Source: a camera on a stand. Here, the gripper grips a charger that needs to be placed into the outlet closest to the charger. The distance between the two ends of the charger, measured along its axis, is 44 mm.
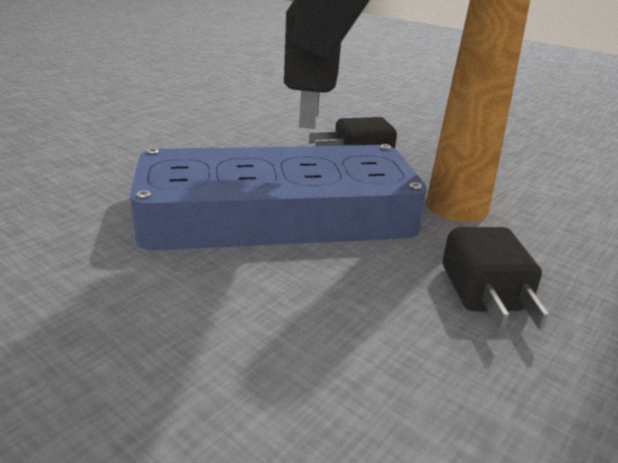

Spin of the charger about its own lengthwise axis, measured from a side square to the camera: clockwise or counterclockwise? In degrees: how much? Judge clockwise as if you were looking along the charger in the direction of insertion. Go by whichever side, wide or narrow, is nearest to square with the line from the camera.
clockwise, 5°

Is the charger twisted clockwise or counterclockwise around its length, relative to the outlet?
clockwise

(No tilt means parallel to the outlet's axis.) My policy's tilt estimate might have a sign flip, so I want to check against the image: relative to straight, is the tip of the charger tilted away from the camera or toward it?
The tip is tilted away from the camera.

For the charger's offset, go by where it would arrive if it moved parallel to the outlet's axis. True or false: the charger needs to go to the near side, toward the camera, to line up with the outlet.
False

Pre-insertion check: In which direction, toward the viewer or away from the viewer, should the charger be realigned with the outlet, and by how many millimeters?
Away from the viewer, 4.9 mm

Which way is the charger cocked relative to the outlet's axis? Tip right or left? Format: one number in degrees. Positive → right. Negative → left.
-1
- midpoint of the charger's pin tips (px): (308, 121)
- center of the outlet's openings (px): (310, 170)
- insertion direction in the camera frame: [-0.05, 0.87, 0.50]
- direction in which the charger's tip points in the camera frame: [-0.06, 0.82, 0.57]
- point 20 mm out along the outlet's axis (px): (313, 125)
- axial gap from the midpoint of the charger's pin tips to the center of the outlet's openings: 23.4 mm
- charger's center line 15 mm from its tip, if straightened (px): (310, 84)
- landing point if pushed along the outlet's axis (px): (306, 174)
